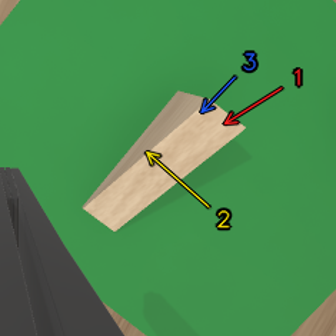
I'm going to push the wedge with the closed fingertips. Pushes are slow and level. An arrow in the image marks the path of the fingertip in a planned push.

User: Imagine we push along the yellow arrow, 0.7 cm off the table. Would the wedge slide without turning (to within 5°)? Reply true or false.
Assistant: false
